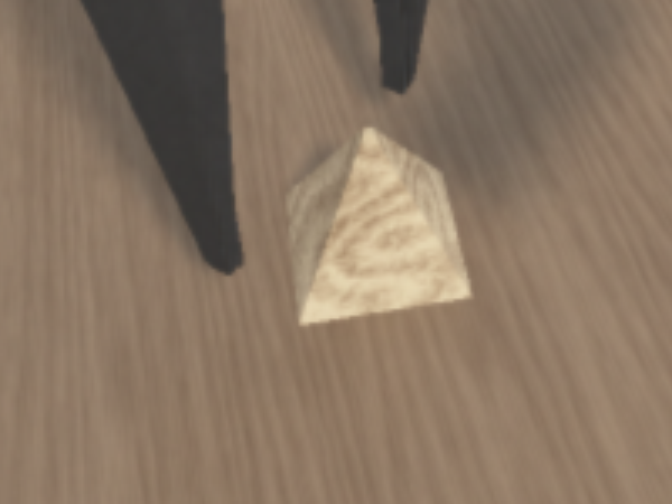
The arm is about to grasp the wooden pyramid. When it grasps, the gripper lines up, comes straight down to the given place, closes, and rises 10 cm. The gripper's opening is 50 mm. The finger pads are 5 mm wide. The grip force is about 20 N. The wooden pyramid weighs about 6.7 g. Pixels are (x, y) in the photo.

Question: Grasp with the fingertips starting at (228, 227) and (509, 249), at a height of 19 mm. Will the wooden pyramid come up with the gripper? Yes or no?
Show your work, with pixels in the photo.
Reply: Way in: clear.
Between the pads: nothing. They close 3 mm to the side of it.
Answer: No
